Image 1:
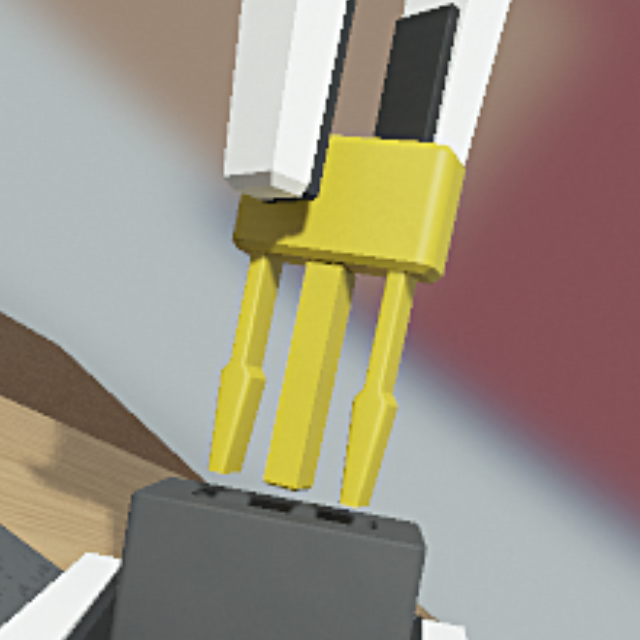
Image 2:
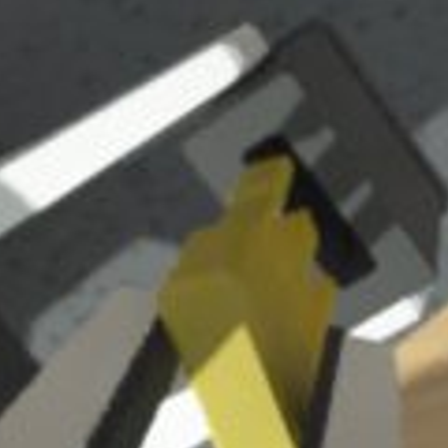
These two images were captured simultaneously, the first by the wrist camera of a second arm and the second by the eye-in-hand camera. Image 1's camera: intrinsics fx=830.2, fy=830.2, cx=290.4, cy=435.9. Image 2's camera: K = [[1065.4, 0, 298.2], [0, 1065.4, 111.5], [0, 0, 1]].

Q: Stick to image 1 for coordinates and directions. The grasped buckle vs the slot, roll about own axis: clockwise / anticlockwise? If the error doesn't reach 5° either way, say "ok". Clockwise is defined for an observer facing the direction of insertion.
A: Clockwise
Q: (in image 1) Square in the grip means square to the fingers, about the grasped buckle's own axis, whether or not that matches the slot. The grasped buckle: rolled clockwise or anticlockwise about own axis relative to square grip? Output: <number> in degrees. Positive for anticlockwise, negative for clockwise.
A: 28.6
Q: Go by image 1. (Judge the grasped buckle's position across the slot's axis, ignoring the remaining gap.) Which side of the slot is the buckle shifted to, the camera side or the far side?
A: The camera side, 2.4 mm.
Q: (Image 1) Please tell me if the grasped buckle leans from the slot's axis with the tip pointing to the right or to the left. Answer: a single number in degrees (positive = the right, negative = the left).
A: -1.8
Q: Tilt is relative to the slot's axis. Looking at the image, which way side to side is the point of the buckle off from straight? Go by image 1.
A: Left
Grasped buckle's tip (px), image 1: [287, 487]
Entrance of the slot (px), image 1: [285, 508]
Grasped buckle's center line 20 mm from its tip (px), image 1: [318, 336]
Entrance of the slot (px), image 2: [309, 211]
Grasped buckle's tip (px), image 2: [292, 229]
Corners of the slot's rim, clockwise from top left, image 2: [236, 155], [279, 127], [381, 267], [338, 293]
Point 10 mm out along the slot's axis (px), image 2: [299, 238]
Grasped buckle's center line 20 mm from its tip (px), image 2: [272, 292]
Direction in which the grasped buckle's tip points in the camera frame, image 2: [0.11, -0.28, 0.95]
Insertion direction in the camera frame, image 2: [0.15, -0.27, 0.95]
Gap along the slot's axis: 3.1 mm
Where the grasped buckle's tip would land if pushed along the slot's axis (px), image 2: [295, 220]
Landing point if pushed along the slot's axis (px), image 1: [283, 510]
